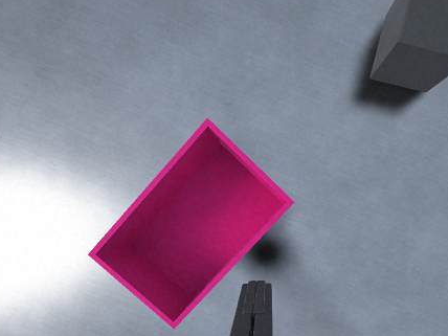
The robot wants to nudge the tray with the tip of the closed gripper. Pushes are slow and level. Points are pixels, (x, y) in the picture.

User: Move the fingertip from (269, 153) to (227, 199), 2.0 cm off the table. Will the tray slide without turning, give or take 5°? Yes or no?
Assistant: Yes
